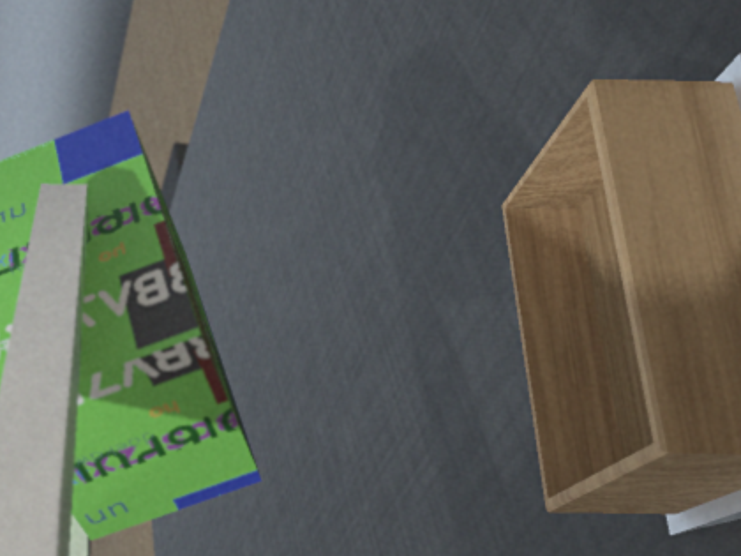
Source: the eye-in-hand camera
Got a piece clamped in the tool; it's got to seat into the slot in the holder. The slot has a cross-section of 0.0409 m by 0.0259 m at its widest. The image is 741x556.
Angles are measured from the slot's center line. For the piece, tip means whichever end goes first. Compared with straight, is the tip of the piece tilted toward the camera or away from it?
The tip is tilted 5° toward the camera.

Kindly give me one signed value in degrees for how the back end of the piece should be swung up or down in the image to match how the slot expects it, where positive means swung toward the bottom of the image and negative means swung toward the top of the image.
-21°

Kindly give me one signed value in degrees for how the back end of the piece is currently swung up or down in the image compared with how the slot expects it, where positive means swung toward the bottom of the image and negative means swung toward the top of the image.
+21°

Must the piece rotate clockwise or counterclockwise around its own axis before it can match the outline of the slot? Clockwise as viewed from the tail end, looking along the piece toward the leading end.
Clockwise

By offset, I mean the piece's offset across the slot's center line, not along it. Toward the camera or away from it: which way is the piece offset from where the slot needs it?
Toward

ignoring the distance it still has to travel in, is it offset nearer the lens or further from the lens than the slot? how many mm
nearer the lens, 1.9 mm

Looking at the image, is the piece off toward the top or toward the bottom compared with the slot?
It's off toward the top of the image.

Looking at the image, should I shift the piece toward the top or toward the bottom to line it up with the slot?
Shift it toward the bottom of the image.

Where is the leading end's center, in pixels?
(192, 286)

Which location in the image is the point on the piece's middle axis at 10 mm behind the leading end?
(112, 316)

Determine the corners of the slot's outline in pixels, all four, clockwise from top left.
(586, 96), (653, 443), (547, 499), (505, 208)

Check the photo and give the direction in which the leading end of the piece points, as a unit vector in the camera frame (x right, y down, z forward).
[0.93, -0.34, -0.09]

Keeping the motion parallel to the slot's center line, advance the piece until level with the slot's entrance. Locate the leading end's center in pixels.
(574, 293)
